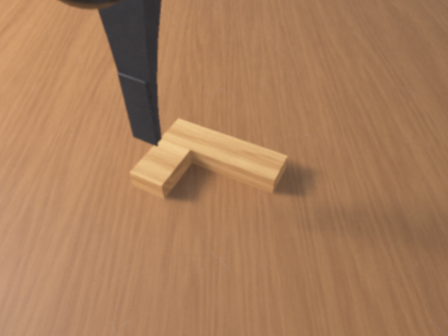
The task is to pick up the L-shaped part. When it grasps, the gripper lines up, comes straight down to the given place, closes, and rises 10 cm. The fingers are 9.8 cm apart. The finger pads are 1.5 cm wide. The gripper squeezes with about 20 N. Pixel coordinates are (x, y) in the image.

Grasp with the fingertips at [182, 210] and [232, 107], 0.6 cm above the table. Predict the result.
It's held firmly, and lifts cleanly.
